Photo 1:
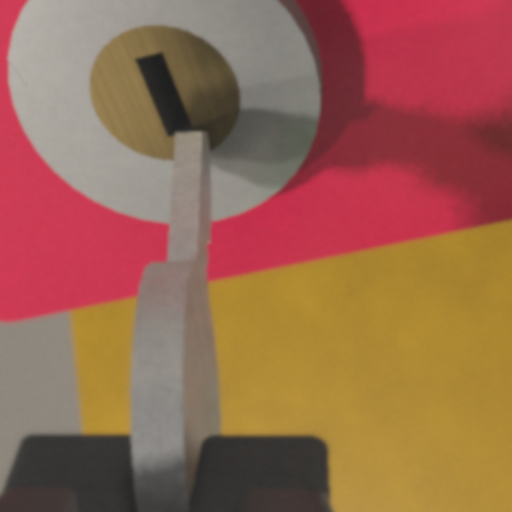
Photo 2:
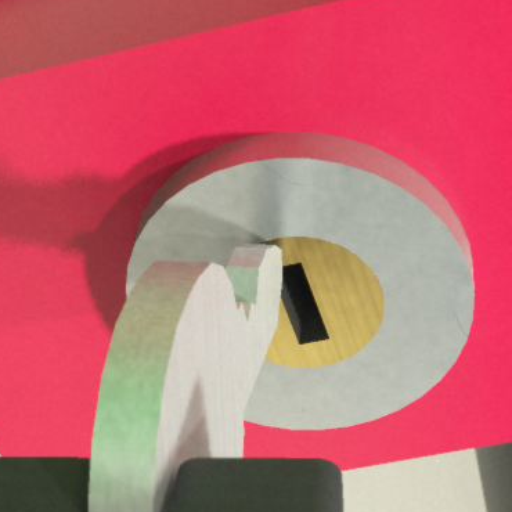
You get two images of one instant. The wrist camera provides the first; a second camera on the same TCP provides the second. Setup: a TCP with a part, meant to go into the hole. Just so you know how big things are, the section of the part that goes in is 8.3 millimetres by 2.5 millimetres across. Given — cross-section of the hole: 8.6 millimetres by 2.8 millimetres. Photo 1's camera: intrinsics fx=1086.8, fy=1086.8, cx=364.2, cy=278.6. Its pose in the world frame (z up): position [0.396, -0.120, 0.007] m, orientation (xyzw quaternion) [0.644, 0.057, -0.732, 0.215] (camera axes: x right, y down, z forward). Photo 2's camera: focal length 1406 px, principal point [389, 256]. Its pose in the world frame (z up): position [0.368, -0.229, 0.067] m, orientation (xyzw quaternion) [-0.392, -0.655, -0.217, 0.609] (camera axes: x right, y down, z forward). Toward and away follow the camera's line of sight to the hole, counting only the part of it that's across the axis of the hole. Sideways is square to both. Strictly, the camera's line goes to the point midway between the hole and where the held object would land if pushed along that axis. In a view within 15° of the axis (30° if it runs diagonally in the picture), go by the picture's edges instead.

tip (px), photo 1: [195, 142]
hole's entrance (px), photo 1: [165, 95]
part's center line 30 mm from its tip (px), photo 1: [183, 403]
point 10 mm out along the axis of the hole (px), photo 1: [146, 148]
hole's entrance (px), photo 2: [300, 304]
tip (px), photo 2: [267, 263]
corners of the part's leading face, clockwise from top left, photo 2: [251, 248], [281, 249], [282, 277], [252, 276]
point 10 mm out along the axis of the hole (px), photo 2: [291, 383]
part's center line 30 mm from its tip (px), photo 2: [183, 450]
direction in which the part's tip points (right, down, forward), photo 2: [0.10, -0.39, 0.92]
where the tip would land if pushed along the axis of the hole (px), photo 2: [267, 259]
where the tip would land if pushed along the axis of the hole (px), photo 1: [196, 139]
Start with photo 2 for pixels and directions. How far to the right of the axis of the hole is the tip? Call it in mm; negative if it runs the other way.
-3.2
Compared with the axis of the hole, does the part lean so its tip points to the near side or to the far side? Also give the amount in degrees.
far side, 13°
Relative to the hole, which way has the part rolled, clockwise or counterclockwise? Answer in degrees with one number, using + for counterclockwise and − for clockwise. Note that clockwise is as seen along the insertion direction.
-14
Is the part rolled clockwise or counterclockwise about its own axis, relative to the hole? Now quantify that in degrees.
clockwise, 14°
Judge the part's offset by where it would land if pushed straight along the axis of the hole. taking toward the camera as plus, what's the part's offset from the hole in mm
+4.4 mm
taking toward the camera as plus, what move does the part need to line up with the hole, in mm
-4.4 mm
